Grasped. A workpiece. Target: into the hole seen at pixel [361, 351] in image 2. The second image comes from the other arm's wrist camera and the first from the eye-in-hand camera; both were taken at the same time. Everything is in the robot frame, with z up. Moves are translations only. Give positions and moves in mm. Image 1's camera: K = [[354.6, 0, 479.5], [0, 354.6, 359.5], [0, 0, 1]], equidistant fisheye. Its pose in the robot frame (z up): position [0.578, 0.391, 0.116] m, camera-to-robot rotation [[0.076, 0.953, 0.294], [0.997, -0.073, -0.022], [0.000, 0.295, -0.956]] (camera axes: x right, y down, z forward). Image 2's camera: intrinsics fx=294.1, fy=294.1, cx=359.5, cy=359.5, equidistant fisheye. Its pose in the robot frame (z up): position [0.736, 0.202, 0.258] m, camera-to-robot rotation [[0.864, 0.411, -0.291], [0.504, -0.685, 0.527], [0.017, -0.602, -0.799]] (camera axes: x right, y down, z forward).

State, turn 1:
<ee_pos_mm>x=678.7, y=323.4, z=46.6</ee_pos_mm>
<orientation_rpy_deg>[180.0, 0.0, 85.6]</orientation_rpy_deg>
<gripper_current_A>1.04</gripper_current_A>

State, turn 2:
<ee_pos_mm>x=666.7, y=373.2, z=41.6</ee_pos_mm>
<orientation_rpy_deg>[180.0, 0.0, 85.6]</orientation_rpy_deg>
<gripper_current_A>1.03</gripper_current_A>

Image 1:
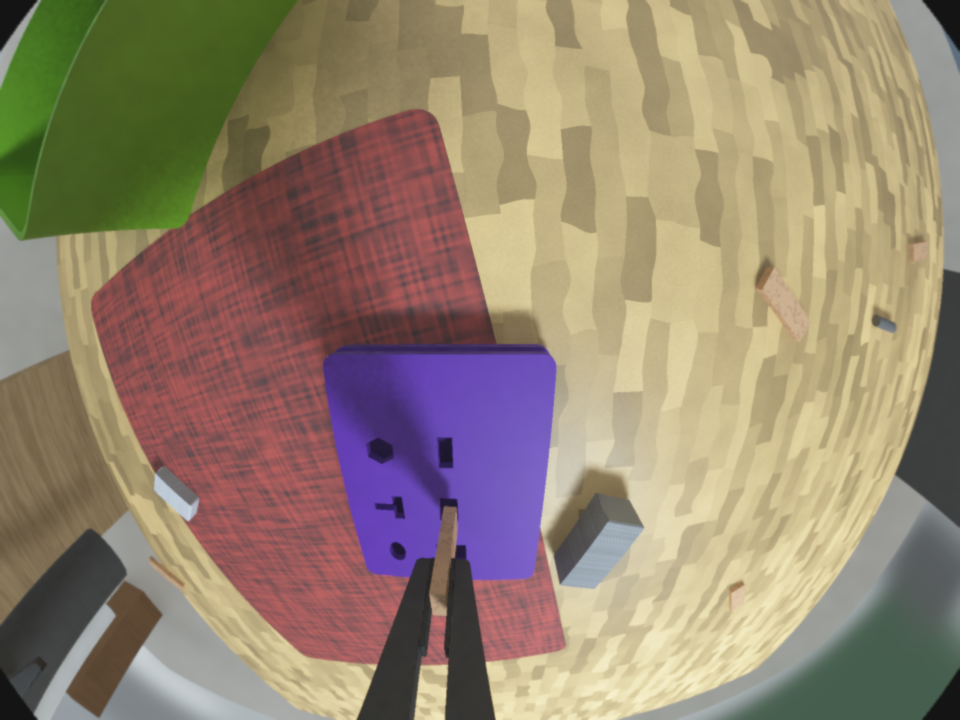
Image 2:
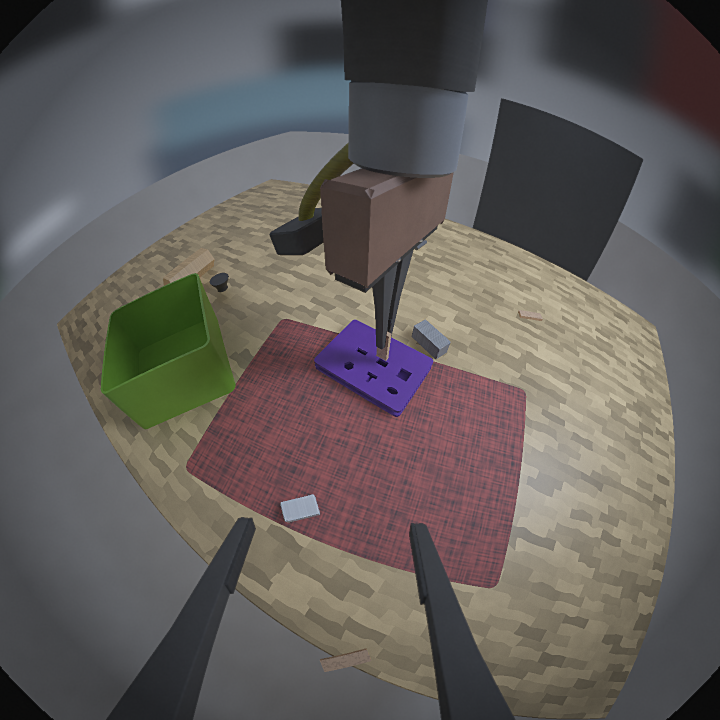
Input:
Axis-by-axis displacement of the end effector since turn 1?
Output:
x=-12.0, y=49.8, z=-5.0
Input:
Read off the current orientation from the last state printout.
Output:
[180.0, 0.0, 85.6]
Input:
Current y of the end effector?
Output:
373.2 mm
